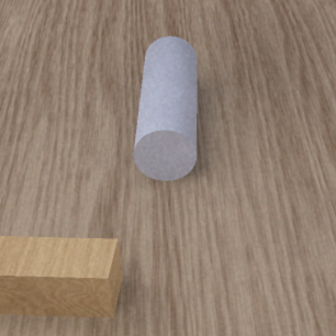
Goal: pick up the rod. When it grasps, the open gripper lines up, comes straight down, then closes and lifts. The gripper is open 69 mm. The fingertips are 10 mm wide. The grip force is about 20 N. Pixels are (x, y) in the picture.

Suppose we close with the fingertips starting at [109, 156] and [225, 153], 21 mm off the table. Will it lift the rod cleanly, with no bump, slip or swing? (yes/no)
yes
